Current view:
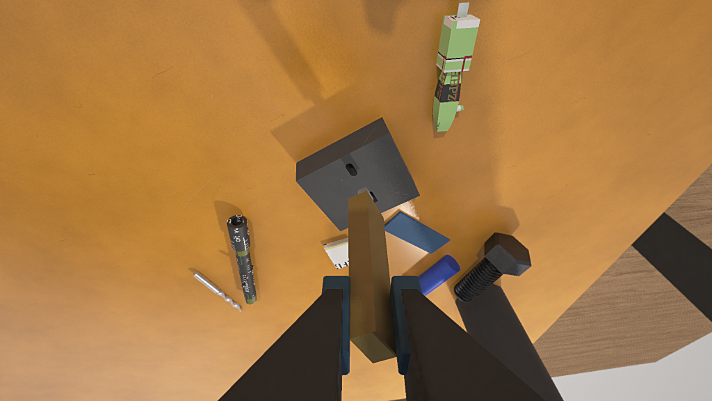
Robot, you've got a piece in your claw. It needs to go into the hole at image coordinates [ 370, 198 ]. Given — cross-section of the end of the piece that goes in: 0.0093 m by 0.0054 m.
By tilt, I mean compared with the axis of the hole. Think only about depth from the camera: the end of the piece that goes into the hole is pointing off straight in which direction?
Away from the camera
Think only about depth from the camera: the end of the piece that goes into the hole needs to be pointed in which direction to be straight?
Toward the camera
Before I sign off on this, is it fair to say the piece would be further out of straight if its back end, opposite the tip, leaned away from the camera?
No
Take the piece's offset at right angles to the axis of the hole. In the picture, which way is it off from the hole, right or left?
left
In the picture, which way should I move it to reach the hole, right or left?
right
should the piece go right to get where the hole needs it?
yes
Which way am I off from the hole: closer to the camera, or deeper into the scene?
Closer to the camera.
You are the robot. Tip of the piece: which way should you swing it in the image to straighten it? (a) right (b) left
b
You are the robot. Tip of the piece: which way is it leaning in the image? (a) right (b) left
a
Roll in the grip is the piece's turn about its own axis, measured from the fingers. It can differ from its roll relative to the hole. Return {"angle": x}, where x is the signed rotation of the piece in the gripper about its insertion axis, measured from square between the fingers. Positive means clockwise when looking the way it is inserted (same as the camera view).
{"angle": -28.5}
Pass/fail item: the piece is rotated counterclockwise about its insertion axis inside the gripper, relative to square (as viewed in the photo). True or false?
True
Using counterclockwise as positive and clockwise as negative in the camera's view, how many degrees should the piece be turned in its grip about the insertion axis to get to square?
-28.5°
